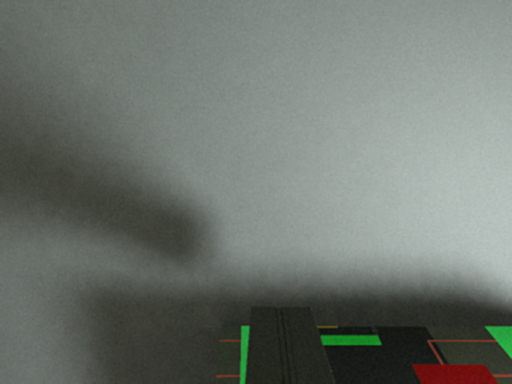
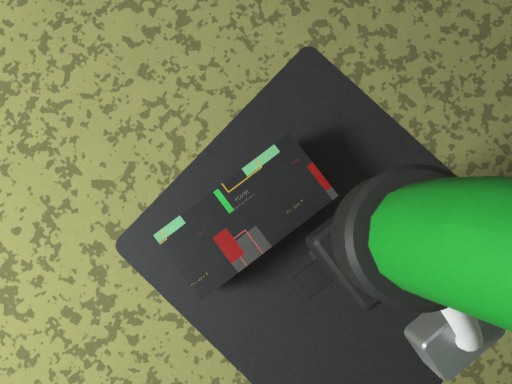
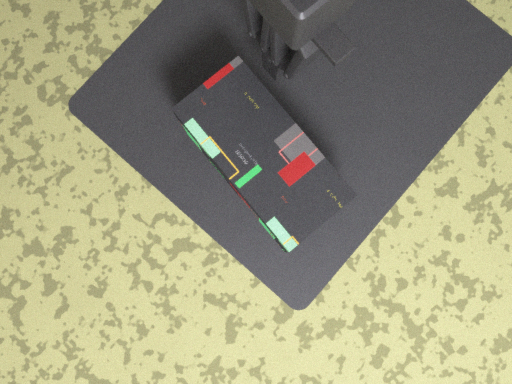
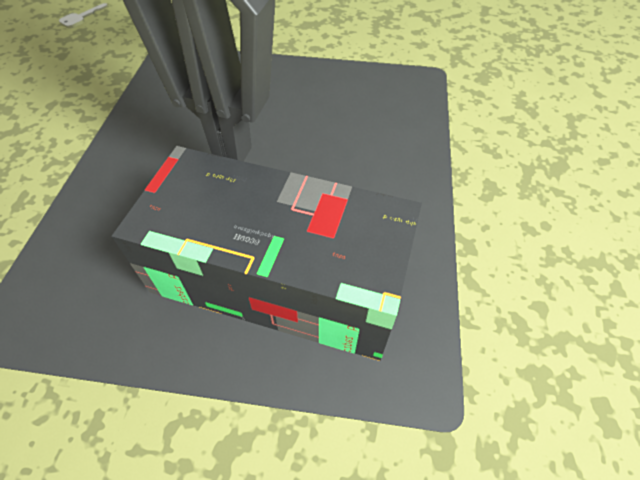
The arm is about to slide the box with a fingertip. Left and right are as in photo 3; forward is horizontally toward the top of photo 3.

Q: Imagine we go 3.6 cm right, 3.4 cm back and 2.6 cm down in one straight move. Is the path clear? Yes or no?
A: Yes
